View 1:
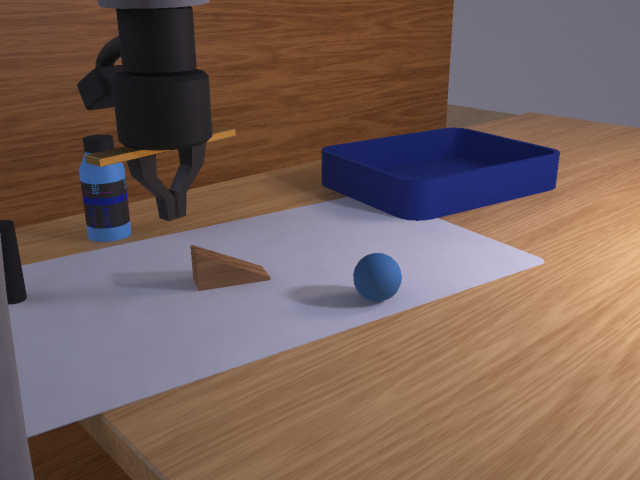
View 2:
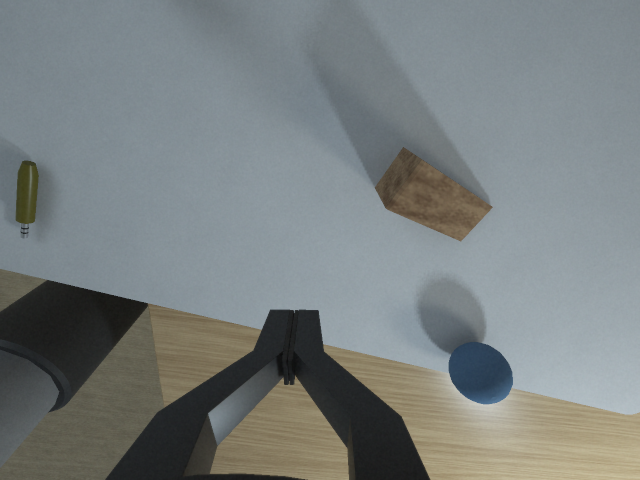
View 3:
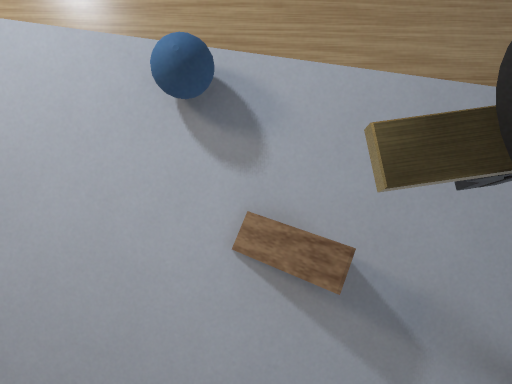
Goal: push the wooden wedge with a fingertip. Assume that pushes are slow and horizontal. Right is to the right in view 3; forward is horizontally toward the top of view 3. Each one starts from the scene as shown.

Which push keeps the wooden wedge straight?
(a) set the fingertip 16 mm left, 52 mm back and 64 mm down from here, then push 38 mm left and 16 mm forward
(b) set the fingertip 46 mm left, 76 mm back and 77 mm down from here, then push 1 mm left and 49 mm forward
(a)

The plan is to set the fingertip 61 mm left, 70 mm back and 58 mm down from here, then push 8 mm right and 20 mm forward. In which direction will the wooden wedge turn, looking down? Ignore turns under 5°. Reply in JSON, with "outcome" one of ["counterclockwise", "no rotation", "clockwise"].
{"outcome": "counterclockwise"}

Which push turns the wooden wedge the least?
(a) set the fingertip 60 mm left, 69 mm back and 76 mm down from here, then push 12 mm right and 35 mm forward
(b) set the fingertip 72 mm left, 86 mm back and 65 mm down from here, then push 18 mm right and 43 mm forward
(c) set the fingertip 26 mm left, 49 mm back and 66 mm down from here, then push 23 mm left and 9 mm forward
(c)

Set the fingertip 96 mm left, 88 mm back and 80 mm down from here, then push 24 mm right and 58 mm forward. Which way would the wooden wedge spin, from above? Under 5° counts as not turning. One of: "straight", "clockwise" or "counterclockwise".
clockwise

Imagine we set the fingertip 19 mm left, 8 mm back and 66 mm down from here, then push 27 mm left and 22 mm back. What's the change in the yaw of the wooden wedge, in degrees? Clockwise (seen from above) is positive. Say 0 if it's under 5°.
18

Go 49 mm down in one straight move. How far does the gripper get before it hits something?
All the way

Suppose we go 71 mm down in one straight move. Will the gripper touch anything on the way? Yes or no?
No

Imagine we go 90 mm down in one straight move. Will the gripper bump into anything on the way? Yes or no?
Yes

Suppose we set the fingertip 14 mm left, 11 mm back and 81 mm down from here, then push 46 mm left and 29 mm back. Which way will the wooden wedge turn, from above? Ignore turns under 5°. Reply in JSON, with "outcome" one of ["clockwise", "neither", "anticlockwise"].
{"outcome": "clockwise"}

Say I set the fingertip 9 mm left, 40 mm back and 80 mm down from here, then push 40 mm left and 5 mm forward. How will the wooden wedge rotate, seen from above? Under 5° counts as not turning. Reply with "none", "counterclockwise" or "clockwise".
none

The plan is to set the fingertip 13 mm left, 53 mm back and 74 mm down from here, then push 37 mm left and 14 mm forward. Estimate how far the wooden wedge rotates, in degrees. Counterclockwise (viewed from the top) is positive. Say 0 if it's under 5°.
0

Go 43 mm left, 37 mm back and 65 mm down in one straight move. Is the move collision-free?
No.
